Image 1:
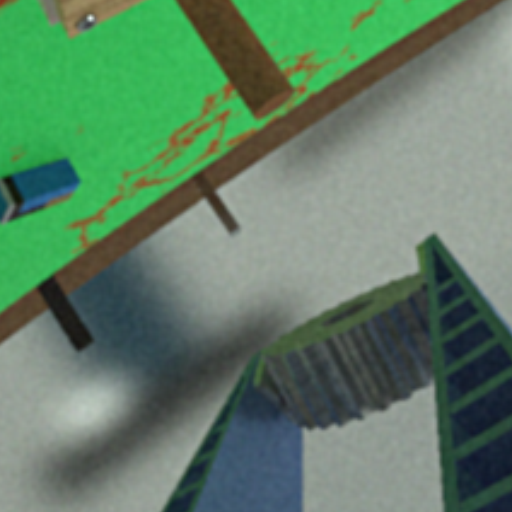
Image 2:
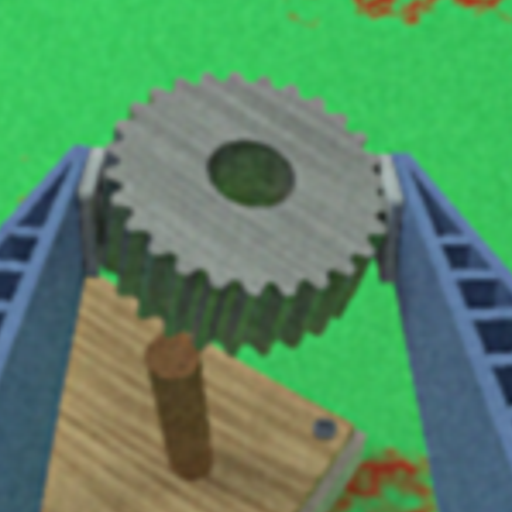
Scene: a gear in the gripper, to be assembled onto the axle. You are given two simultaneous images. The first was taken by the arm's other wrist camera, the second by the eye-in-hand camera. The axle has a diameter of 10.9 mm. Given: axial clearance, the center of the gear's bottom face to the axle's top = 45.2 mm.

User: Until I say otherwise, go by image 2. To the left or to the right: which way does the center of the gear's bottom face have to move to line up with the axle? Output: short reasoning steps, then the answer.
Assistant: Leading end at (231, 241), axle at (172, 354)
Gap along the axis ≈ 45.2 mm
Pushed straight on, it lands at (237, 378)
Its miss has a component of 62.3 px to the right
Scale that way ≈ 5.23 px/mm
Offset = 62.3 / 5.23 = 11.9 mm
Answer: left

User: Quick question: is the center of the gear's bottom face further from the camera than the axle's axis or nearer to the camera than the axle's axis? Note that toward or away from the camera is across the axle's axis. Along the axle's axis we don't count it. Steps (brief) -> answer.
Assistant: Image 2: leading end at (231, 241), axle at (172, 354)
Image 1: leading end at (347, 312), axle at (275, 104)
Let g be the gap along the axis, d the offset away from image 2's camera, and s the offset to the right in image 2
s ≈ 11.9 mm
In image 2 it looks 16.0 mm out along the axis: 0.5 g + 0.87 d - 0.06 s = 16.0
In image 1 it looks 43.3 mm out along the axis: 0.97 g + 0.23 d + 0.09 s = 43.3
Solving: g = 45.1 mm, d = -6.7 mm
Answer: nearer

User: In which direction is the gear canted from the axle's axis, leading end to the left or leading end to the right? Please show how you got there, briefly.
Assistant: Leading end at (231, 241)
10 mm back along its center line: (242, 201)
If it were straight, that would be at (229, 200)
The difference has a component of 13.5 px to the right
At about 6.93 px/mm, that's 13.5 / 6.93 = 1.9 mm
Its back end leans asin(1.9 / 10) = 11° that way, so its leading end points to the left
Answer: left
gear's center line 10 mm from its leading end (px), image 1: (369, 354)
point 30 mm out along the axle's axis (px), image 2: (158, 268)
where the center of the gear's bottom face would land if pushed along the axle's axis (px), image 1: (223, 139)
